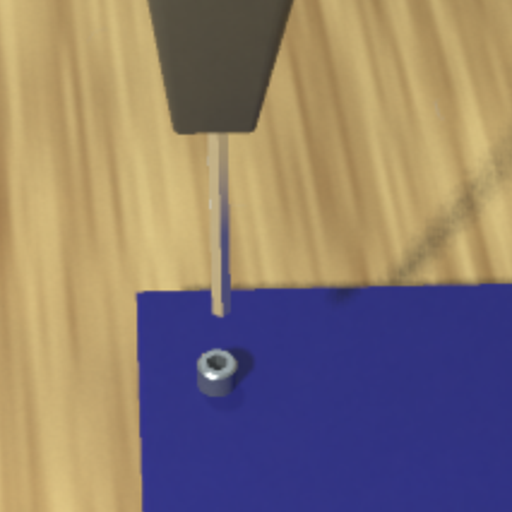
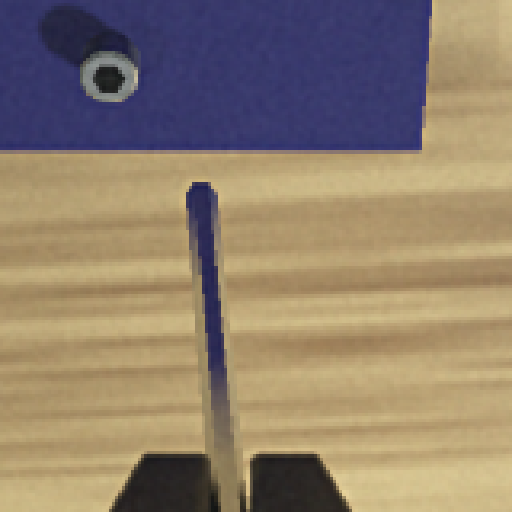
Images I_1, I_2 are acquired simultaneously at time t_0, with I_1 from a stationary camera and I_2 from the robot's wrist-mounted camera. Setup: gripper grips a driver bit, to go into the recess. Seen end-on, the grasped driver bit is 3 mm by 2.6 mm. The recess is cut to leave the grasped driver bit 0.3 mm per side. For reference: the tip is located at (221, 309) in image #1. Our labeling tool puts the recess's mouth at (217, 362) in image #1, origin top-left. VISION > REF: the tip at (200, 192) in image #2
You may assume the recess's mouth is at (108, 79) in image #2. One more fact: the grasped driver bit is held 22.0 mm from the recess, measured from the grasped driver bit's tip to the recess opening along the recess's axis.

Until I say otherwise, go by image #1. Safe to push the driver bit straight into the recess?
No. Swing the driver bit's back end 4° away from the camera, pivoting on its tip. Move the driver bit 10 mm away from the camera. Then push it straight in.
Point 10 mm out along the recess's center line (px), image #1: (218, 317)
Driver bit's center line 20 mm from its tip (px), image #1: (219, 215)
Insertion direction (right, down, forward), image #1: [0.00, 0.61, 0.79]
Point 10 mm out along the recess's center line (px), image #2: (103, 126)
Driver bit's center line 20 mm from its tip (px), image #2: (212, 321)
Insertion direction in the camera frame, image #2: [0.00, -0.61, 0.79]
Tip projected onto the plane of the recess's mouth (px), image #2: (203, 81)
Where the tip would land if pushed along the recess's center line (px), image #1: (218, 410)
